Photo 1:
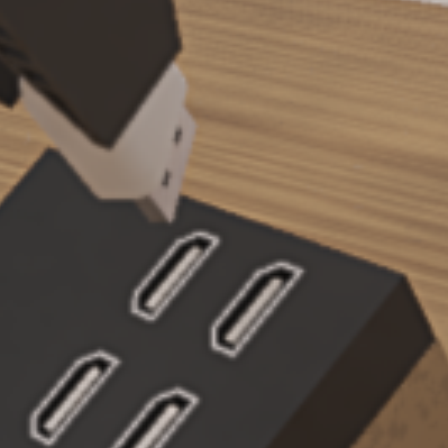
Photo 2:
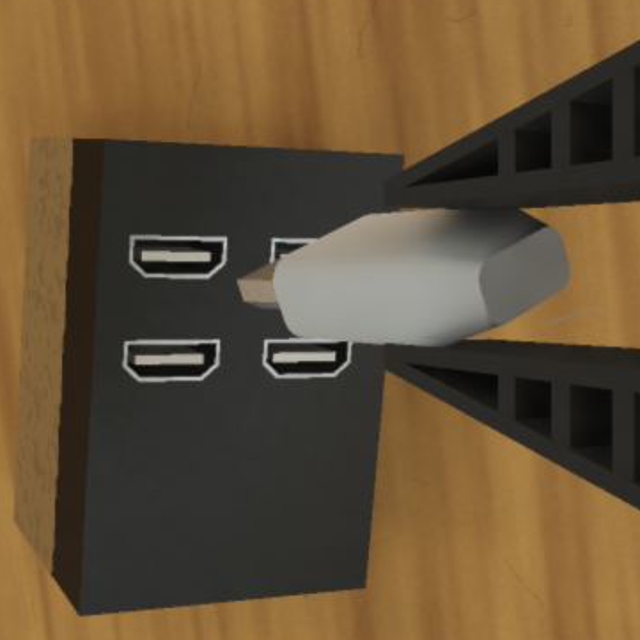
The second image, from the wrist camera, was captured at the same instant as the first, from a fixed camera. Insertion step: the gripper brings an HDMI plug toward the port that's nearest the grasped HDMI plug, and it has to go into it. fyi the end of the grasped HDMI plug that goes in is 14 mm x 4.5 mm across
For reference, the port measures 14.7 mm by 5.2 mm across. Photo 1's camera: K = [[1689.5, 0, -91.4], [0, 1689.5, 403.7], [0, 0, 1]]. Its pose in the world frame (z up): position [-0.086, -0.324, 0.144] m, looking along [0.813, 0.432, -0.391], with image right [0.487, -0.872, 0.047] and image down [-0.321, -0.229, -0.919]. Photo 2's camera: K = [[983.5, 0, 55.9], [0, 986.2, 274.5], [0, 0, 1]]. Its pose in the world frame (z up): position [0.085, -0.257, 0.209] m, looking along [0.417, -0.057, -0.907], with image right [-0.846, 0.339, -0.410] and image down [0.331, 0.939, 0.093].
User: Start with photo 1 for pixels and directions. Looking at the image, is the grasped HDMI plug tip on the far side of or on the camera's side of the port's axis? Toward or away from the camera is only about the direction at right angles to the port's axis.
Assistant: camera's side
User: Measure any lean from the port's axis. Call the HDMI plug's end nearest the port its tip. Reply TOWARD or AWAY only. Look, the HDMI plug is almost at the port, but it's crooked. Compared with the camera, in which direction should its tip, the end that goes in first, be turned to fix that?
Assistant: TOWARD
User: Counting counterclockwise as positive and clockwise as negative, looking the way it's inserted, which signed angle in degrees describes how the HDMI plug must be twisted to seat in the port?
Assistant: -23°
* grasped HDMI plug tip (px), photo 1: (168, 175)
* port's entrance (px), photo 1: (251, 306)
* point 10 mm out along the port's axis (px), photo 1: (224, 261)
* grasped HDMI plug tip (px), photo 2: (285, 275)
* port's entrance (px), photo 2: (178, 257)
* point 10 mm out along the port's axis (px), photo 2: (207, 265)
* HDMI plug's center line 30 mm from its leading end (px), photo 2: (485, 275)
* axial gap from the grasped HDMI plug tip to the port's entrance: 2.94 cm
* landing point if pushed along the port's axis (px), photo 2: (185, 249)
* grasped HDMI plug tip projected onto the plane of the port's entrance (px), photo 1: (253, 315)
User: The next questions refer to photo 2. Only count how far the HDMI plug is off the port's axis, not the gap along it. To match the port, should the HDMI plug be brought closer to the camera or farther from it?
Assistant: Closer
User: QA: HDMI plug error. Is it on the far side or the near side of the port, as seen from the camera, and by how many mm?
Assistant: Far side, 0.8 mm
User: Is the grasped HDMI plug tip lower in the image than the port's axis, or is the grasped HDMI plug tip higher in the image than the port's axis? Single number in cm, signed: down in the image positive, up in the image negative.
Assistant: -0.14
